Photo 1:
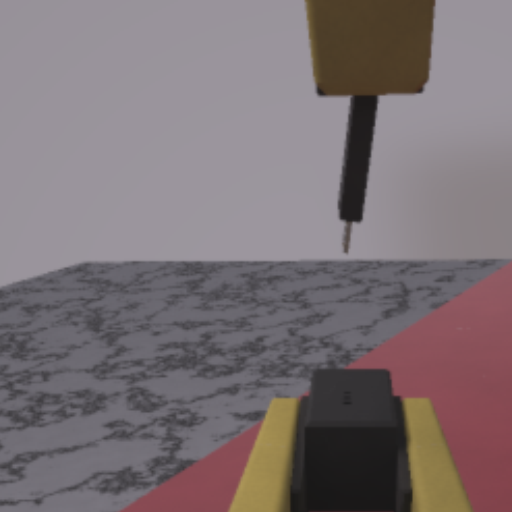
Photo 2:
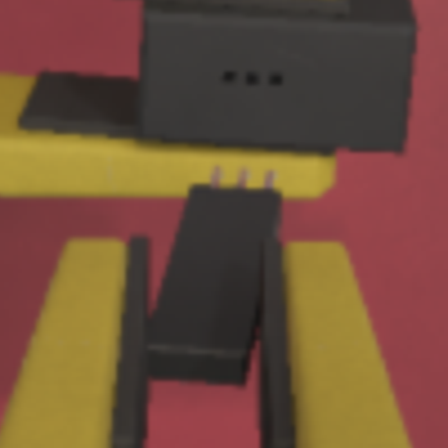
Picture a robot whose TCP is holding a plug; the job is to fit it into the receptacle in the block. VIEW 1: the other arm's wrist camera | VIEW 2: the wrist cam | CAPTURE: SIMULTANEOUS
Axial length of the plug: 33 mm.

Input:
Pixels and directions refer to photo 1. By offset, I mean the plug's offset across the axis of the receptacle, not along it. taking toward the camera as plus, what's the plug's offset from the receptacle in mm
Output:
+1.2 mm
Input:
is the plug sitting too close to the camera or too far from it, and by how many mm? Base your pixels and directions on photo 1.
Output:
too close to the camera, 1.2 mm
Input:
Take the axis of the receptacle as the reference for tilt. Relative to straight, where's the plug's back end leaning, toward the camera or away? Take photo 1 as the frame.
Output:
It's leaning toward the camera.
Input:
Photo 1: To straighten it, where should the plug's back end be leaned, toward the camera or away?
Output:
It should be leaned away from the camera.
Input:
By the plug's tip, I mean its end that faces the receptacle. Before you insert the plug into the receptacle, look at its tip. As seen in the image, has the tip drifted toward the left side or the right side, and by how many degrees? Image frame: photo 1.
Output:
The left side, 7.1 degrees
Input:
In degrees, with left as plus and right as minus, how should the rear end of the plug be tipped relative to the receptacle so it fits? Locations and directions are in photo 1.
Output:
+7.1°
